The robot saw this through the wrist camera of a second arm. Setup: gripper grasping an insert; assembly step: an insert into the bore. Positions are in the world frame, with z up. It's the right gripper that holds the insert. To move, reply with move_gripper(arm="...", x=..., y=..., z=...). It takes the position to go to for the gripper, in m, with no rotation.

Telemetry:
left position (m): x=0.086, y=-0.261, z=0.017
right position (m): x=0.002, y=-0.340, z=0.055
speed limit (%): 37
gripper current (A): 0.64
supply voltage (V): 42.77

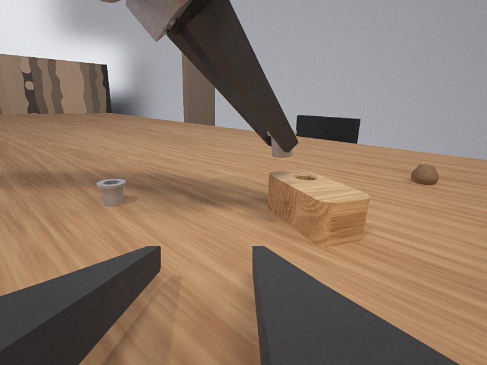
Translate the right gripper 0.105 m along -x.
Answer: move_gripper(arm="right", x=-0.103, y=-0.340, z=0.055)
